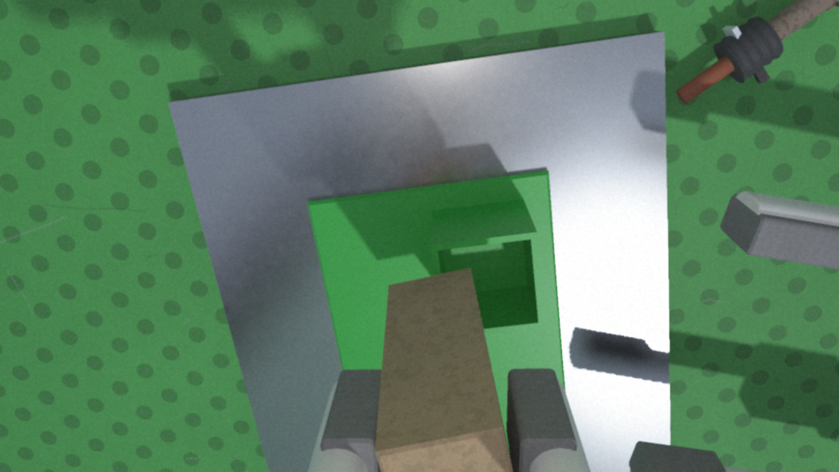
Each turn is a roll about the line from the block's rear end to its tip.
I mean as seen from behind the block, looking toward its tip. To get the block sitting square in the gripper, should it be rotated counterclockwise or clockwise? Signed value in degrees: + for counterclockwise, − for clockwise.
-11
